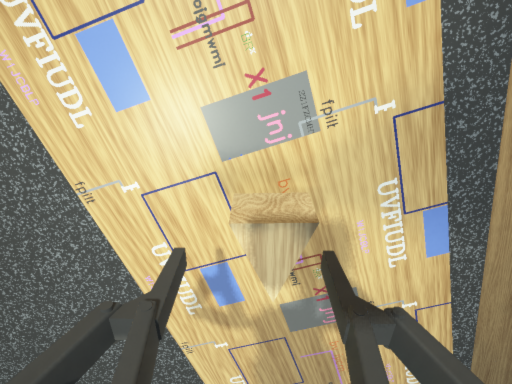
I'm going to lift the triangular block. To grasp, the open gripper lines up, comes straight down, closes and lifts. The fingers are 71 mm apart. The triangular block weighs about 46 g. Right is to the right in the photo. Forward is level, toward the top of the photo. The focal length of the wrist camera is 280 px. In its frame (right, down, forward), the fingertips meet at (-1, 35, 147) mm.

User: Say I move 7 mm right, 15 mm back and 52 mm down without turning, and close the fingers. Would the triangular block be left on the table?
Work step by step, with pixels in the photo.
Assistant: Open fingertips: (214, 226) and (314, 228)
Their height above the table: 18 mm
Way in: clear.
The fingers overlap it by 24 mm from their tips.
Width at the pads: 43 mm
Once gripped, the pads press on it about 25° from head-on.
Weight: about 46 g
Center of mass: (272, 233), 3 mm horizontally from the middle of where it's gripped
The pads can hold that.
Answer: No.
